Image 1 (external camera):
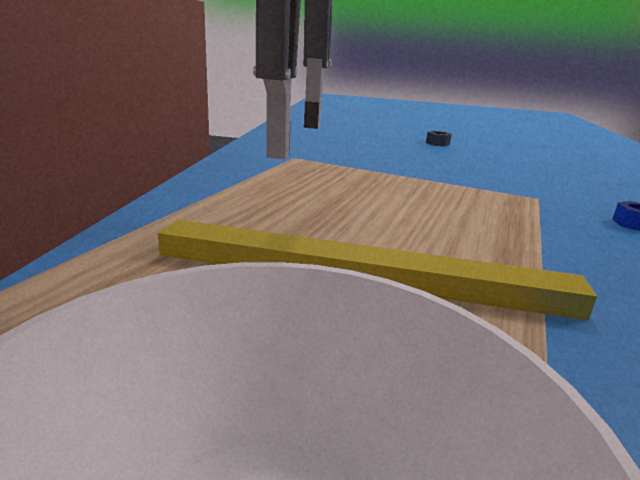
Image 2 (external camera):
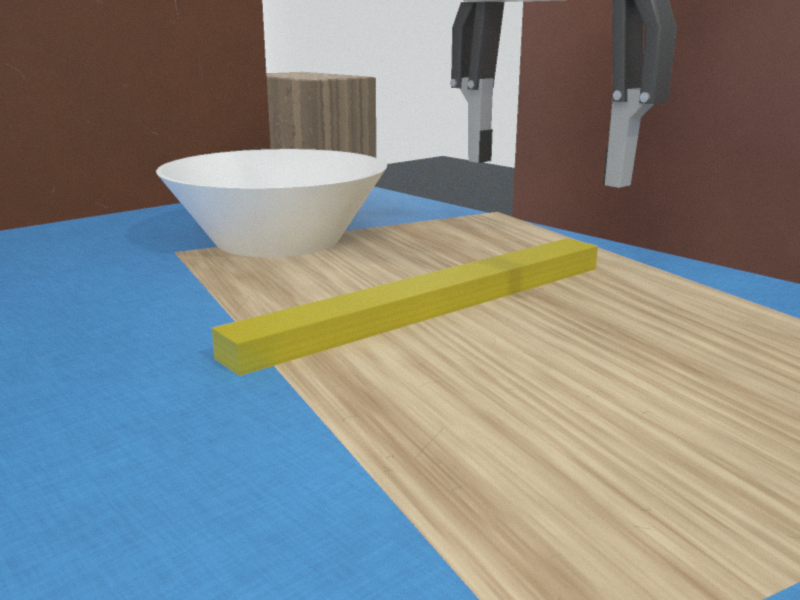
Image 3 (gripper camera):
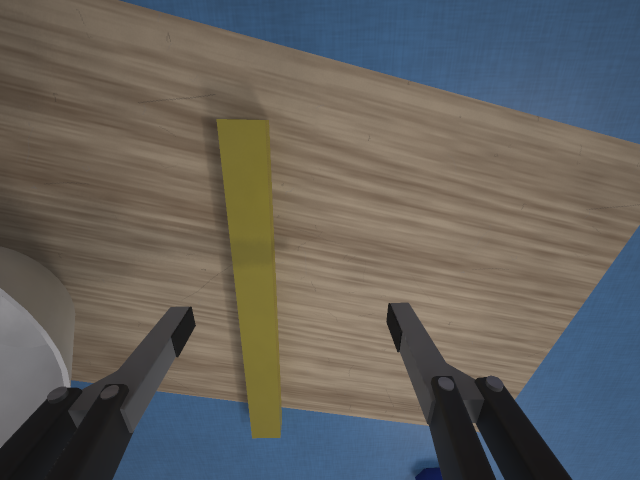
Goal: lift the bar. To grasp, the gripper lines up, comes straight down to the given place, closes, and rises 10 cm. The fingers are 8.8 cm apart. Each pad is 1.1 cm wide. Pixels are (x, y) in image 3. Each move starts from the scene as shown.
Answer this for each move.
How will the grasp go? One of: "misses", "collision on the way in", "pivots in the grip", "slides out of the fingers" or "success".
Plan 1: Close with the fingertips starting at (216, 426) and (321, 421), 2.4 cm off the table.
misses
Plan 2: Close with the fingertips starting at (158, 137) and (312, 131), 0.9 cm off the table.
success
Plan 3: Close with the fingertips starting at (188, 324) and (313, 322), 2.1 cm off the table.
misses
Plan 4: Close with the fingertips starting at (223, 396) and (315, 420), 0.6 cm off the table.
pivots in the grip
